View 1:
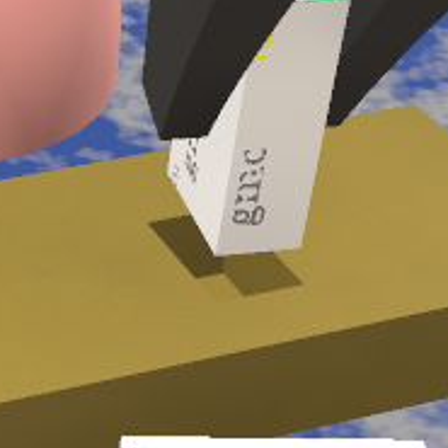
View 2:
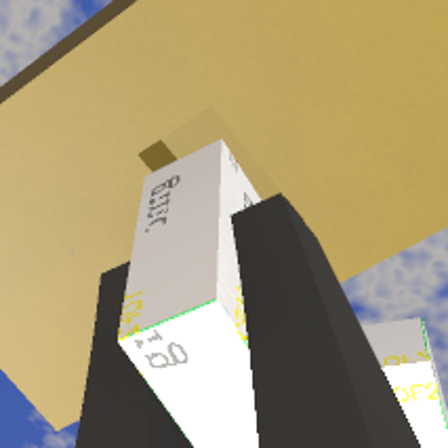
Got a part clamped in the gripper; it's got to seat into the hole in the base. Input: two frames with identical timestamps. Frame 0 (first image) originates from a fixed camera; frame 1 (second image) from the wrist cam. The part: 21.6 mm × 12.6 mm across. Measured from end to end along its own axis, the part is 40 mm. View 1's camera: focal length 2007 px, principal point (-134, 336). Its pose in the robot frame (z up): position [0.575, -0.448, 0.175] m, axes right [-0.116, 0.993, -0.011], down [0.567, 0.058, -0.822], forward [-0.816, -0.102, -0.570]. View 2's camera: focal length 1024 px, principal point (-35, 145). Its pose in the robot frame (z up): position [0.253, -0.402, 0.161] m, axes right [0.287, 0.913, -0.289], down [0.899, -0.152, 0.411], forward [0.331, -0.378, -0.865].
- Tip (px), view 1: (232, 210)
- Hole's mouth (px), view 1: (223, 252)
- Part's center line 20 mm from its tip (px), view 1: (252, 89)
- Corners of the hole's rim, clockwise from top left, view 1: (146, 222), (230, 206), (304, 284), (216, 302)
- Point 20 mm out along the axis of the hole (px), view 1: (236, 132)
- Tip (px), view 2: (220, 215)
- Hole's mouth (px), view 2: (219, 186)
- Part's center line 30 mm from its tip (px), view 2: (216, 339)
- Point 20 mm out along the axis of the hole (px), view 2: (209, 252)
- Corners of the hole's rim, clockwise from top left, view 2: (137, 154), (210, 105), (304, 220), (228, 263)
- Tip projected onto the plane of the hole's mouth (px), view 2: (224, 191)
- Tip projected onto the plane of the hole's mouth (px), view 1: (227, 255)
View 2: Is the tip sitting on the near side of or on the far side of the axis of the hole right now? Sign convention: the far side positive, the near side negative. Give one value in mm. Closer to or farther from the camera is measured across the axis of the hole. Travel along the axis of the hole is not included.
0.6
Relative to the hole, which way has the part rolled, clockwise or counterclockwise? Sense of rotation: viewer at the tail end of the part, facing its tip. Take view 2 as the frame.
Clockwise
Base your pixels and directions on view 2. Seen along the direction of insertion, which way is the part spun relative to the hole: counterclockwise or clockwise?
It's spun clockwise.
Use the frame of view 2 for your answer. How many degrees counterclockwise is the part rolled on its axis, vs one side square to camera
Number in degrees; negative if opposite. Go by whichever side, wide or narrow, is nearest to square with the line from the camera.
31.0
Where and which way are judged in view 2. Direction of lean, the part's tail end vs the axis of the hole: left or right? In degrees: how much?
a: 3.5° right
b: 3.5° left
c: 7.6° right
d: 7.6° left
a
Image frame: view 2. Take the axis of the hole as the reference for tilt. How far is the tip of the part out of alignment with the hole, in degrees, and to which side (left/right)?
3.5 degrees, left
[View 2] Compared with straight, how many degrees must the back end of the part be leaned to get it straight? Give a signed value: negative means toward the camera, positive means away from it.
-1.5°
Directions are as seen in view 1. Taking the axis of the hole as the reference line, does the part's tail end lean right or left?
Right
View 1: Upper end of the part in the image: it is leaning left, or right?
right
